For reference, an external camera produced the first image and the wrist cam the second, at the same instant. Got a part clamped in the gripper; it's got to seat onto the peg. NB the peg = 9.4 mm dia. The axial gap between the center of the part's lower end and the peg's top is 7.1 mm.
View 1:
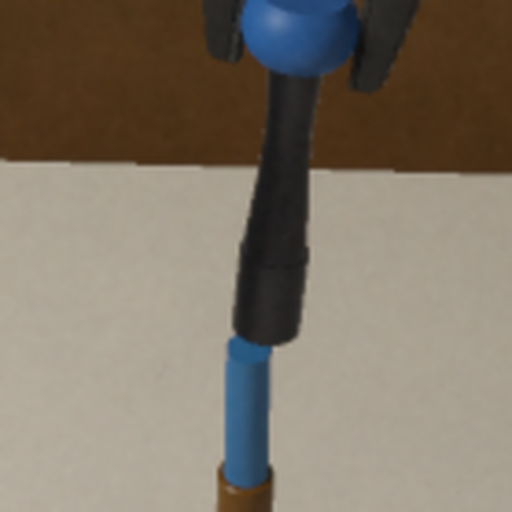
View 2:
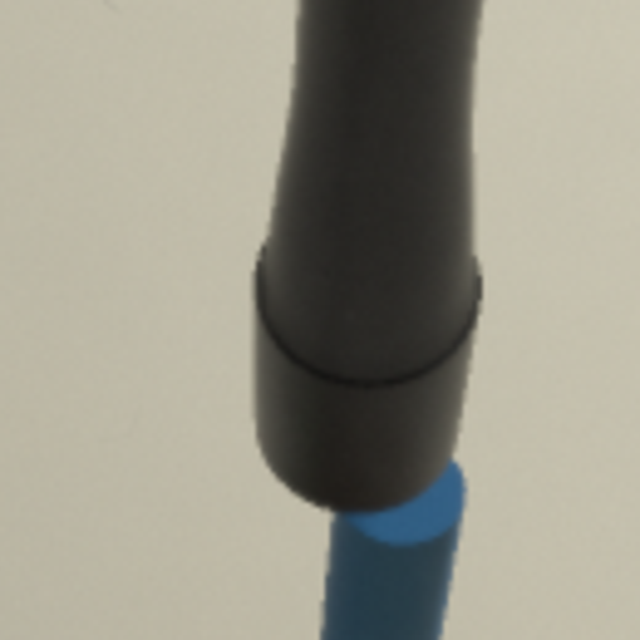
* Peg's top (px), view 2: (400, 488)

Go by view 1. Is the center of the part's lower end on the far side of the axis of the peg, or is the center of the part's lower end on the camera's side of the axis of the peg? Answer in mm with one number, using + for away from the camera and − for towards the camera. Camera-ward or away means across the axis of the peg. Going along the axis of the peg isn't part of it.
-1.4

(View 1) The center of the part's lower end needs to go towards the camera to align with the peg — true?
No

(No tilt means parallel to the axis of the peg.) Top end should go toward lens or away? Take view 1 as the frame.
toward

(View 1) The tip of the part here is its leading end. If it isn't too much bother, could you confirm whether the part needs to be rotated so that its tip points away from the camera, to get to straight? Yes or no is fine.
Yes
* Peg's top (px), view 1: (248, 348)
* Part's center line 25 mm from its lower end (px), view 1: (277, 222)
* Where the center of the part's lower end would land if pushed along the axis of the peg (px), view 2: (350, 481)
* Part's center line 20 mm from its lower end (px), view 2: (368, 274)
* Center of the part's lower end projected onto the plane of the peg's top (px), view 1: (264, 353)
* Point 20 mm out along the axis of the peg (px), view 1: (250, 274)
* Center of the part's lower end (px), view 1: (265, 327)
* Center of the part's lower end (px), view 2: (357, 422)

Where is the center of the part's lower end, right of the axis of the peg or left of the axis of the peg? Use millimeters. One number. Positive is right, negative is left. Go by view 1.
3.3

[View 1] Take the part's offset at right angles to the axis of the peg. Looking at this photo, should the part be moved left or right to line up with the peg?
It should be moved left.
